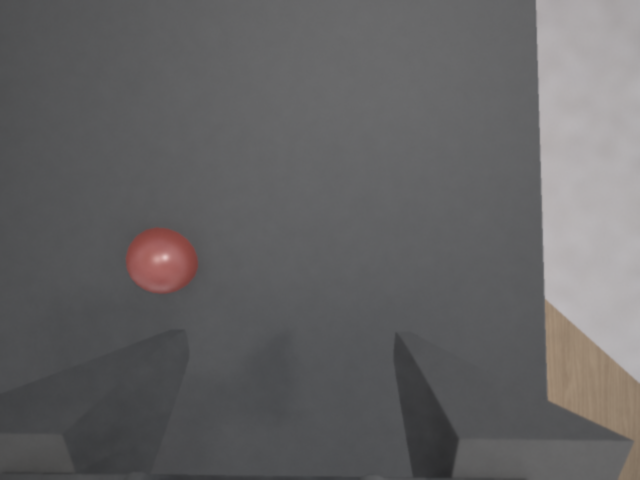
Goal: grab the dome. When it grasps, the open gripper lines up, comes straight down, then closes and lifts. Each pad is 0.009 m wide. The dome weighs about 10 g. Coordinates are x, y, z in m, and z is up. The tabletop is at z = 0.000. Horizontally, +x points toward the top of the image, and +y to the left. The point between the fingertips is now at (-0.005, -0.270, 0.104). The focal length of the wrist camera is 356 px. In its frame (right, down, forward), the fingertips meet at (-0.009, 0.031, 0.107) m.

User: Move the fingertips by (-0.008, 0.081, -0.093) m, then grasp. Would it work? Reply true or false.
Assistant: false

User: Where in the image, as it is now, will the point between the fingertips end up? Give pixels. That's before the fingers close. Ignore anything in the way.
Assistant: (160, 248)

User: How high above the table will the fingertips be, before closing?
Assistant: 0.011 m

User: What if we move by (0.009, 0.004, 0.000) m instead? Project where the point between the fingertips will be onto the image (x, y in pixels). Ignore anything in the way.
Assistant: (275, 317)

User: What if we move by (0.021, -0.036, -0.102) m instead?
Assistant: (372, 193)

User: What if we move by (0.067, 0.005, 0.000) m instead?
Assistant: (260, 104)

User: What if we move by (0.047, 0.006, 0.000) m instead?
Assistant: (259, 188)

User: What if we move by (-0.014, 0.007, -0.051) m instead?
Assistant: (286, 296)

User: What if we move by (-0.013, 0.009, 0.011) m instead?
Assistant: (256, 403)

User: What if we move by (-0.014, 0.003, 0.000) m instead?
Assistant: (281, 378)
